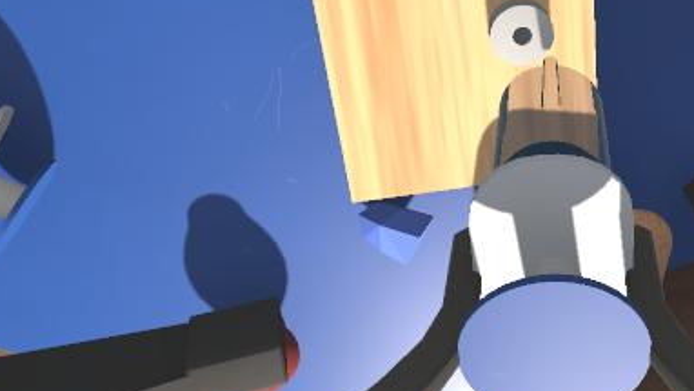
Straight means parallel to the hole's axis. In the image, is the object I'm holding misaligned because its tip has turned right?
Yes
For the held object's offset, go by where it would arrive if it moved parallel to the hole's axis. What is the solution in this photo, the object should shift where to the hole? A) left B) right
A
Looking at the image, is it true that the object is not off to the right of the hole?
No
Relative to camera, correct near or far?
Near
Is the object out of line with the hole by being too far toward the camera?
No
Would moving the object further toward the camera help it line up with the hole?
Yes
